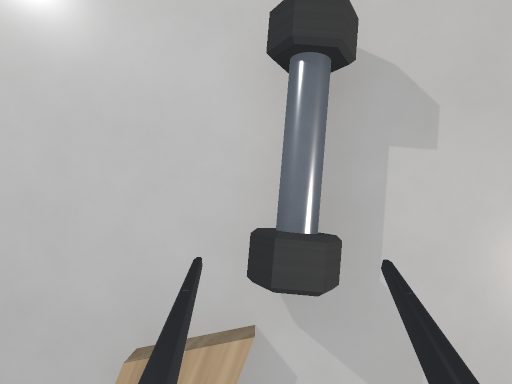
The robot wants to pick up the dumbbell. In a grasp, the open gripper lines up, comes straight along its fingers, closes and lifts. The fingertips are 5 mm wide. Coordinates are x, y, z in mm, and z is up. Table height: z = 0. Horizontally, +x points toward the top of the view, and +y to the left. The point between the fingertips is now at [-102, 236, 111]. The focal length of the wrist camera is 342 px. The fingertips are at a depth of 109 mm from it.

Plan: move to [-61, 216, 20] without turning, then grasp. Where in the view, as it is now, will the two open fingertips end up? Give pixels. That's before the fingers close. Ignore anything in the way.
[262, 167] and [359, 168]

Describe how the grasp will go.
It's held firmly, and lifts cleanly.
